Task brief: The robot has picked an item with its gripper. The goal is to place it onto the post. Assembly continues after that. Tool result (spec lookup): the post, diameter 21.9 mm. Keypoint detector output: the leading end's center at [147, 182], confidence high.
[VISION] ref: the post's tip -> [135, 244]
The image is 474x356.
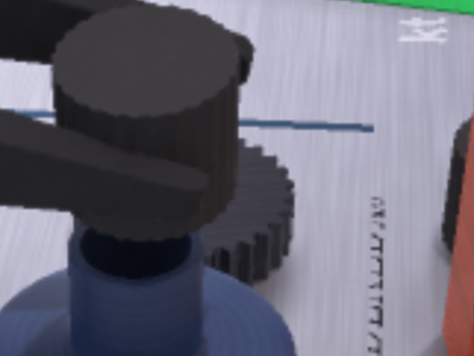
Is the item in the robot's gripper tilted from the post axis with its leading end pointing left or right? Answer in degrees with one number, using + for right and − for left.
+1
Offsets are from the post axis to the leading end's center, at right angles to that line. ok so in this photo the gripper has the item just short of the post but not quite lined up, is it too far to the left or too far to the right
too far to the right
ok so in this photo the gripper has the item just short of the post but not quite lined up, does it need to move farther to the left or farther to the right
farther to the left
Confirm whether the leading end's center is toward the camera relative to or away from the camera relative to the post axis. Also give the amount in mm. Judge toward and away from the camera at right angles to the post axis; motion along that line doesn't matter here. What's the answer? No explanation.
Away, 2.4 mm
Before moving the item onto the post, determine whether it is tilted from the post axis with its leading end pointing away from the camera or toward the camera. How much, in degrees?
Away, 5 degrees
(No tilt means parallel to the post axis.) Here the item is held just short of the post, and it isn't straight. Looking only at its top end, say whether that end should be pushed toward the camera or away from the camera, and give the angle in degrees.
Away from the camera, 5°
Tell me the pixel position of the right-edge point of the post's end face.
[201, 243]
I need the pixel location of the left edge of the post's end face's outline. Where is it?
[70, 244]
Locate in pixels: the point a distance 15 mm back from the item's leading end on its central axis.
[145, 108]
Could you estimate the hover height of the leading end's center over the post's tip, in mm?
10.7 mm
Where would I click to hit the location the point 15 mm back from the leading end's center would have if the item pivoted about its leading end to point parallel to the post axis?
[147, 102]
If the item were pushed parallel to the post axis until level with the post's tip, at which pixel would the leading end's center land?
[147, 235]
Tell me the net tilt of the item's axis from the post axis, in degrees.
5 degrees
